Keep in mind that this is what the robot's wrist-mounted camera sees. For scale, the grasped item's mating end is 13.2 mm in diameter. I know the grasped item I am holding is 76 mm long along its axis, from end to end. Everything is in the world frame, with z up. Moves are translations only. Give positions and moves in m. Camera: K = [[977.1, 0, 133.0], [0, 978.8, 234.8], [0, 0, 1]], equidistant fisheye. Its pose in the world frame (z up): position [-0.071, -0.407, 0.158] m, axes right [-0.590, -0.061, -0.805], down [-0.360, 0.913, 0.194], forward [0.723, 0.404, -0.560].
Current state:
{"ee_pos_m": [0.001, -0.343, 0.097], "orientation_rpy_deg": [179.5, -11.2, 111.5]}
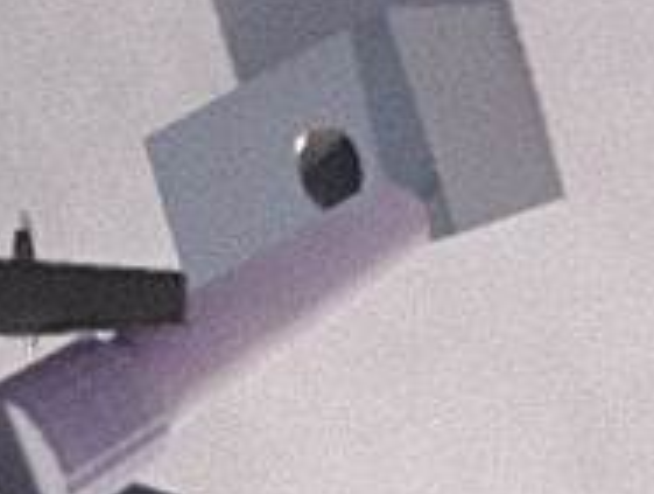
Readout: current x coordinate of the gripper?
0.001

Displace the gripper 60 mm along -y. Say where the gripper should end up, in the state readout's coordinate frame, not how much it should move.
[0.001, -0.403, 0.097]

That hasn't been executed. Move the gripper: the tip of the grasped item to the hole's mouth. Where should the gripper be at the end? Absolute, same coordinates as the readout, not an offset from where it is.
[0.023, -0.343, 0.089]
